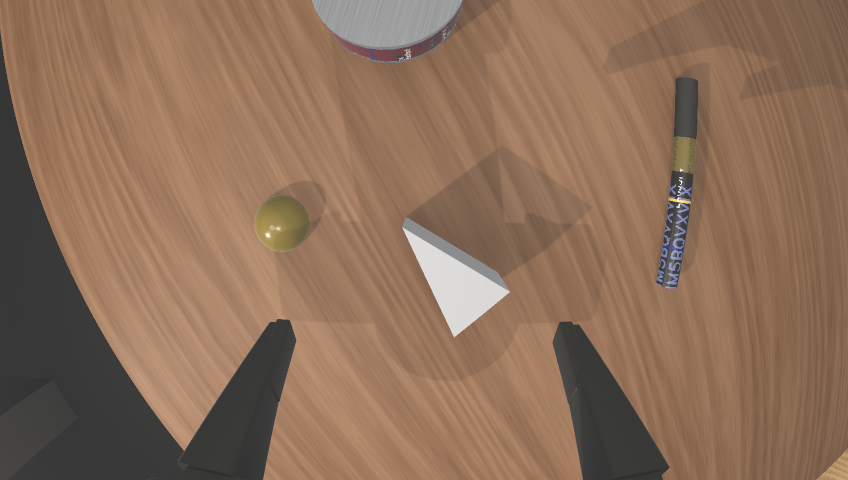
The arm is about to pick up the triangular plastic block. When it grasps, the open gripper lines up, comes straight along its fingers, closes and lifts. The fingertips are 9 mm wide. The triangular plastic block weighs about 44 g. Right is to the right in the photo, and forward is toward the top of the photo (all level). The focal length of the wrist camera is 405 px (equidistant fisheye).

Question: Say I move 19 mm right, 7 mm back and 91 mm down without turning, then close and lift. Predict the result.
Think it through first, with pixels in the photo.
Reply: Open fingertips: (375, 278) and (539, 279)
Their height above the table: 19 mm
Way in: clear.
The fingers overlap it by 25 mm from their tips.
Width at the pads: 43 mm
Once gripped, the pads press on it about 10° from head-on.
Weight: about 44 g
Center of mass: (453, 276)
The pads can hold that.
Answer: It's held firmly, and lifts cleanly.

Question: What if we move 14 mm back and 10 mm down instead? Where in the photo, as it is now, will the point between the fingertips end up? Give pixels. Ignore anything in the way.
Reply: (424, 356)

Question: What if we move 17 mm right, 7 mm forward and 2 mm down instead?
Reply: (472, 313)

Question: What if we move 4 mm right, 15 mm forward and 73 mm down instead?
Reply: (432, 249)

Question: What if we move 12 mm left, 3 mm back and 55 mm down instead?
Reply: (399, 292)

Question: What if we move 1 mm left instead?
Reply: (421, 334)

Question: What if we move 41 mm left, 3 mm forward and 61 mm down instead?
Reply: (343, 277)

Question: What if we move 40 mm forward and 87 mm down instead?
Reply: (424, 198)

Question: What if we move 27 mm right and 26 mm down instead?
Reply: (490, 308)
